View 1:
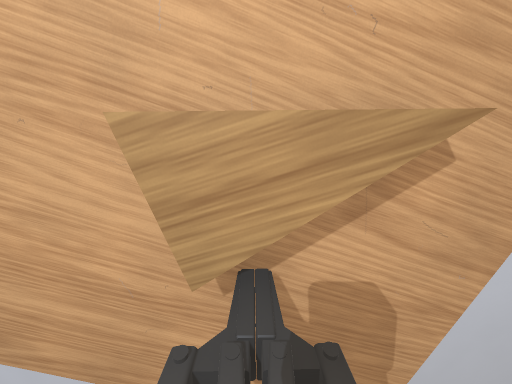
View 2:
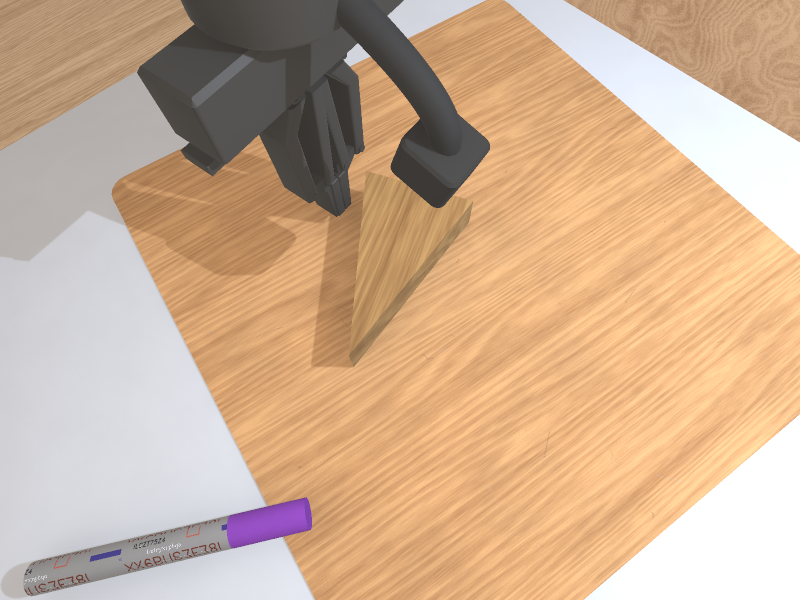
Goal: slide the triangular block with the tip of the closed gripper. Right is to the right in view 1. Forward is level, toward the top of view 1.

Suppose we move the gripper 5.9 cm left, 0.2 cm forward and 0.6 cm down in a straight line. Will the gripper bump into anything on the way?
Yes
